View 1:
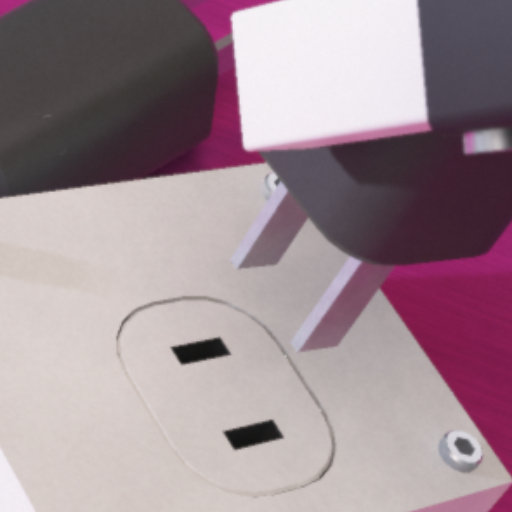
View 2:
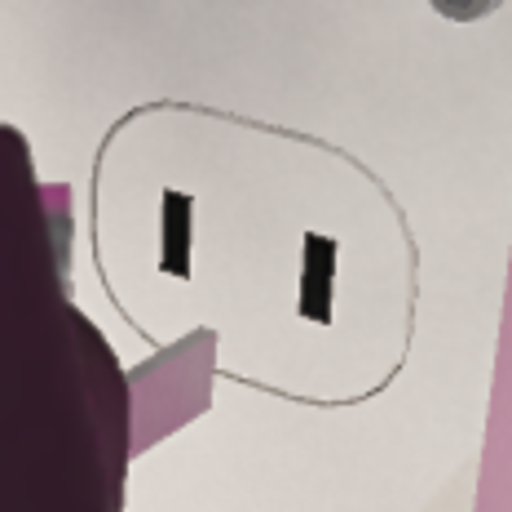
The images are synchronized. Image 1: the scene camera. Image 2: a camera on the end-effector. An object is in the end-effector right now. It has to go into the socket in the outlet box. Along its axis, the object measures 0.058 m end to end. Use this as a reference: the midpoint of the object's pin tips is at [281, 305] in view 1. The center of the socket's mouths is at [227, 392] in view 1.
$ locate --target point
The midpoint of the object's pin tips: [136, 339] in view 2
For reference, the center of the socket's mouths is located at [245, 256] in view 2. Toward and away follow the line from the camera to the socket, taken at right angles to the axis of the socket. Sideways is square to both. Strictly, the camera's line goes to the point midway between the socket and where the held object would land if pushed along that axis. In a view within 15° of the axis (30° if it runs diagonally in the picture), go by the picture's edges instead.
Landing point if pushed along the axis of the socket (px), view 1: [227, 390]
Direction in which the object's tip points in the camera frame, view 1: [-0.44, 0.67, 0.60]
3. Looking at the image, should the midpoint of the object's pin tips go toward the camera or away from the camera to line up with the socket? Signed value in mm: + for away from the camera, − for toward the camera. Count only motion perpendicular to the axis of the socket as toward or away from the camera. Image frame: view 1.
-0.3
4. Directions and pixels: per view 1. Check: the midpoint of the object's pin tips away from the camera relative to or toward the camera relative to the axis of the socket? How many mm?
0.3 mm away
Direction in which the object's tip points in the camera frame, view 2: [0.66, -0.38, 0.65]
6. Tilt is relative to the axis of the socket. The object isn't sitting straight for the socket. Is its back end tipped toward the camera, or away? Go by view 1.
Away
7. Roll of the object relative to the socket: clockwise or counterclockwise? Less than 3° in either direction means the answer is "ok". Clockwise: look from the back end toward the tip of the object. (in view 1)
ok
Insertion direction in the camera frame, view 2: [0.62, -0.48, 0.61]
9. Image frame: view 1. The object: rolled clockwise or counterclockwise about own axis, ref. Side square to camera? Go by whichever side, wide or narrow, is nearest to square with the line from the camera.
Clockwise
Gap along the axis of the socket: 15.5 mm
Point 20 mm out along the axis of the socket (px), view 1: [298, 280]
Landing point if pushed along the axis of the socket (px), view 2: [242, 252]
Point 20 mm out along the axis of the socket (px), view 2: [106, 370]
